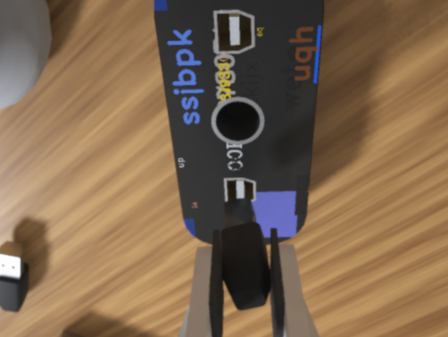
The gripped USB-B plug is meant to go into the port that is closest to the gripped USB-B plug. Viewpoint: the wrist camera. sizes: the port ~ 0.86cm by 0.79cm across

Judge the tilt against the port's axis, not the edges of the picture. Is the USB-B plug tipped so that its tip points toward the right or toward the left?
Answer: Its tip points toward the left.
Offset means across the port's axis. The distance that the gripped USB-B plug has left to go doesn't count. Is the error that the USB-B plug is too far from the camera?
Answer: No
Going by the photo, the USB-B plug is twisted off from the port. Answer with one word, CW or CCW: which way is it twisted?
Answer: CCW
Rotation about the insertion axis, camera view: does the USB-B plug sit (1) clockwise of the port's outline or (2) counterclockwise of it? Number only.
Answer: 2
